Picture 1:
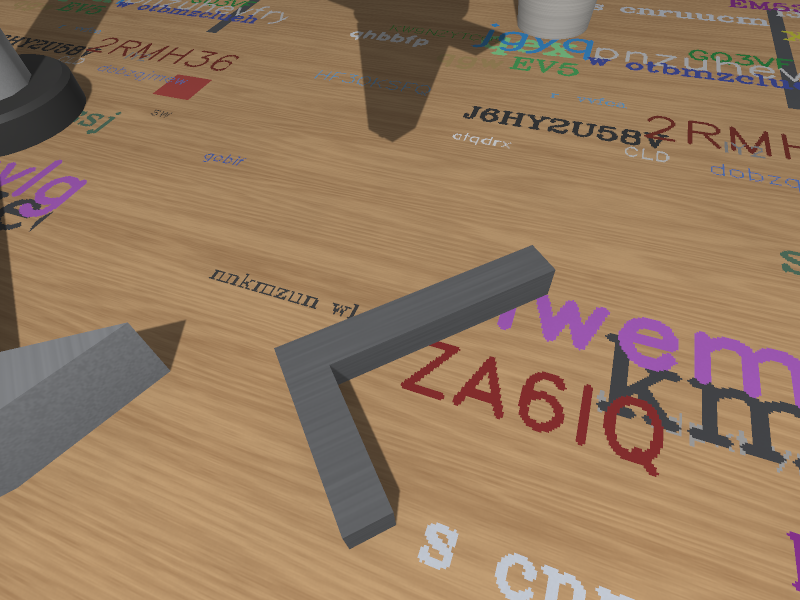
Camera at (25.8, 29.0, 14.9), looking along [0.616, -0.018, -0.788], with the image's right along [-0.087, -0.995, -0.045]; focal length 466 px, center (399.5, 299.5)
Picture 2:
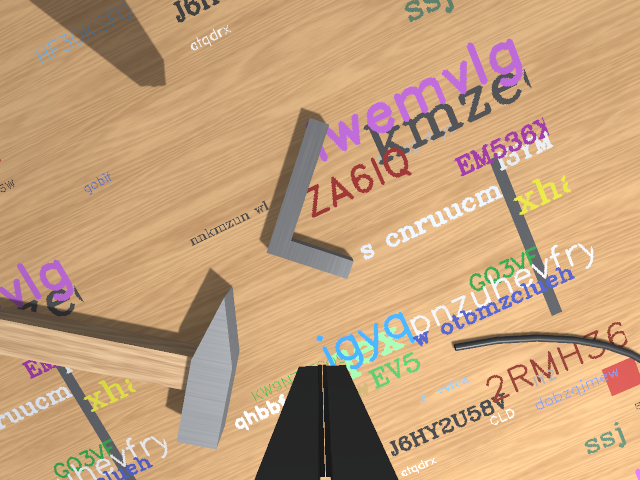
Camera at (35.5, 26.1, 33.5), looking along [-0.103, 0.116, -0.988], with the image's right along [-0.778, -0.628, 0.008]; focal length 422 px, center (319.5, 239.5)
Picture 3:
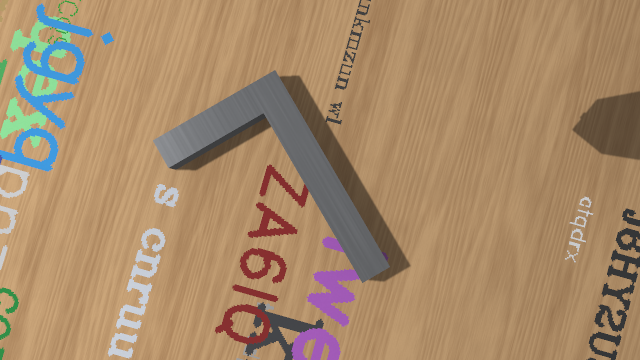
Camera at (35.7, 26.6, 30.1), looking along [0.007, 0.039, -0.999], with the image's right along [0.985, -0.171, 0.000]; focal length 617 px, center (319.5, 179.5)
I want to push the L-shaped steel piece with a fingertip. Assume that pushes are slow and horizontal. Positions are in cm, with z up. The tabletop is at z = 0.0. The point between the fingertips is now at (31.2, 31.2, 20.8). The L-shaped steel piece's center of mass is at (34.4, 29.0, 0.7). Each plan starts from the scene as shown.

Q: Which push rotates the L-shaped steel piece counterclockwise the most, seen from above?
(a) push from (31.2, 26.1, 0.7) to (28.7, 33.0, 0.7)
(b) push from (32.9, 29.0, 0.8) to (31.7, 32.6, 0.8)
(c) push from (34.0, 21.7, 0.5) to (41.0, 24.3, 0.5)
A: (c)
